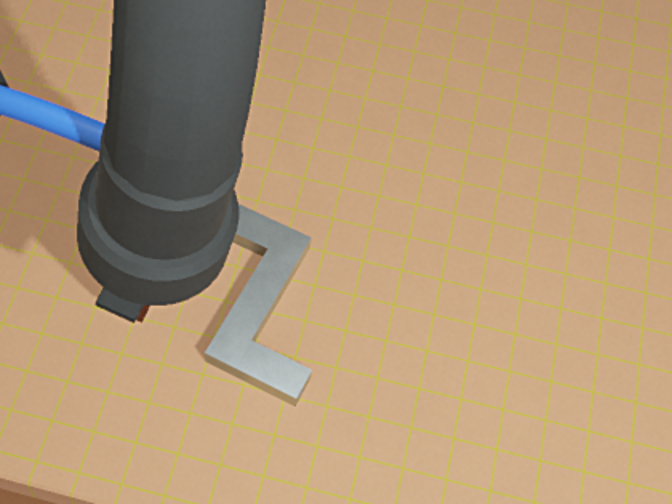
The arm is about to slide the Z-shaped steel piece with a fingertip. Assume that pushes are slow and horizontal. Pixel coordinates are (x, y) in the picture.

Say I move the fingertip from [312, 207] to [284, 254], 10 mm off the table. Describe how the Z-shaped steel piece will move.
It slides along with almost no turn.
